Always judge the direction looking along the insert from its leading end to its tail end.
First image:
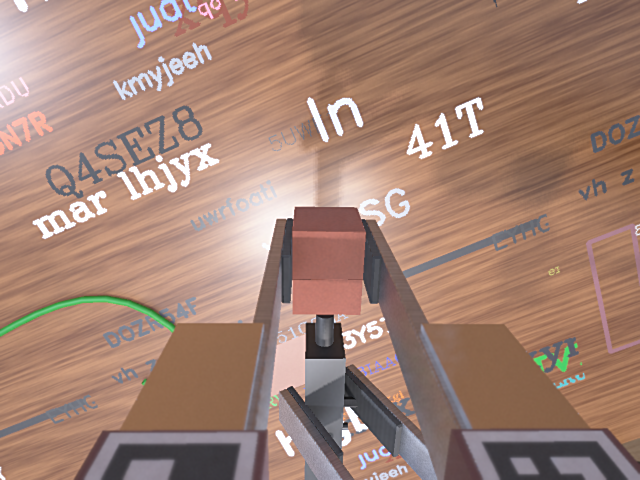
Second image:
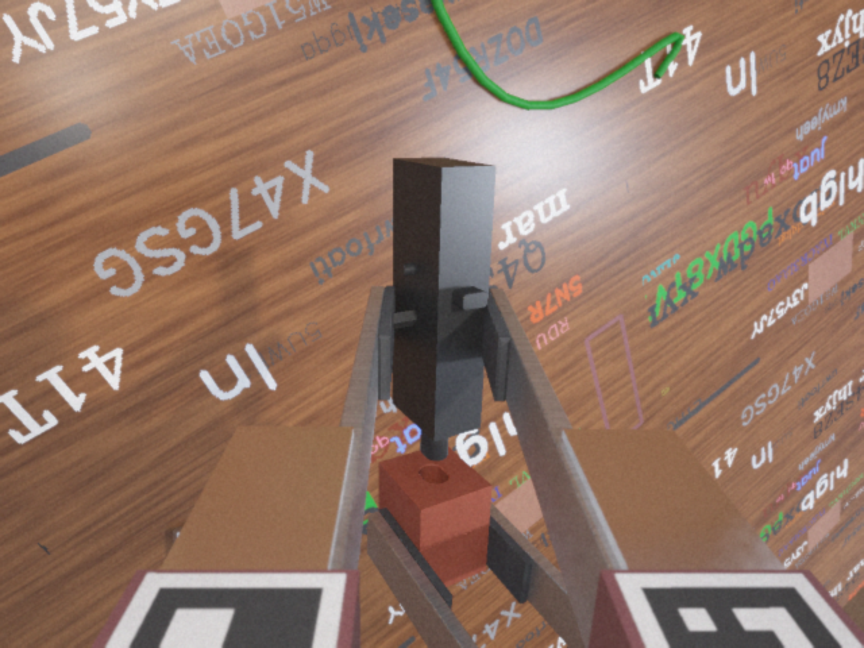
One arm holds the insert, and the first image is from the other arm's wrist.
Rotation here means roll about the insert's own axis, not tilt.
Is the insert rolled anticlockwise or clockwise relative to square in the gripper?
Clockwise

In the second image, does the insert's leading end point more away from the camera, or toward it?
Away

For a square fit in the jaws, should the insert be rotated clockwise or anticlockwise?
Anticlockwise
